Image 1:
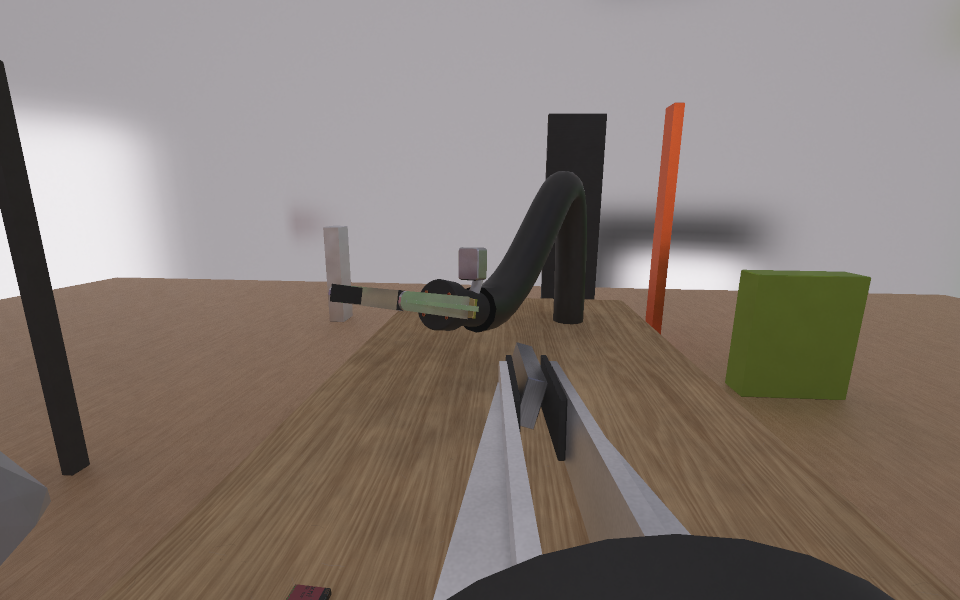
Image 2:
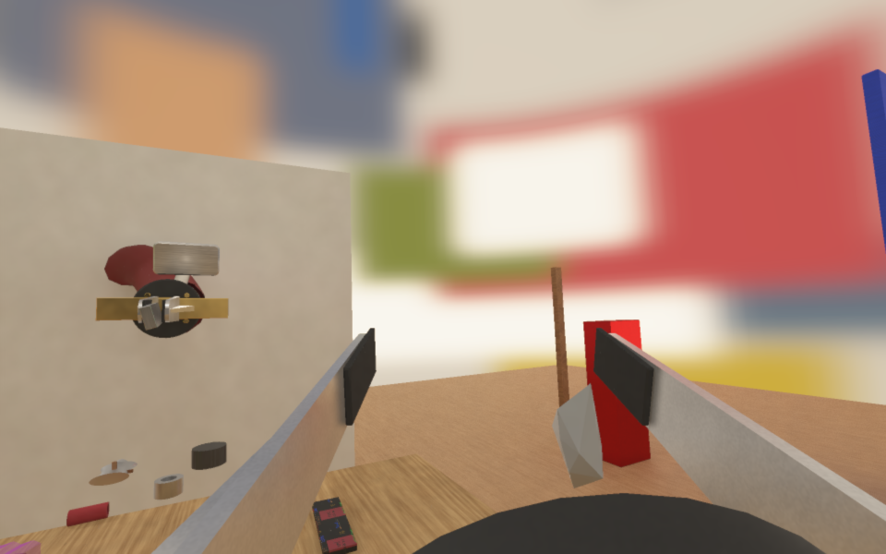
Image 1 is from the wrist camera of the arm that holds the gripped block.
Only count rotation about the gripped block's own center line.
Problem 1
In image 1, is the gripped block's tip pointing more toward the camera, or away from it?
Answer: Away
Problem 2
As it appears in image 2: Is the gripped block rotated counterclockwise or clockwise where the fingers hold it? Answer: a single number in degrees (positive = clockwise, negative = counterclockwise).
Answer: -16
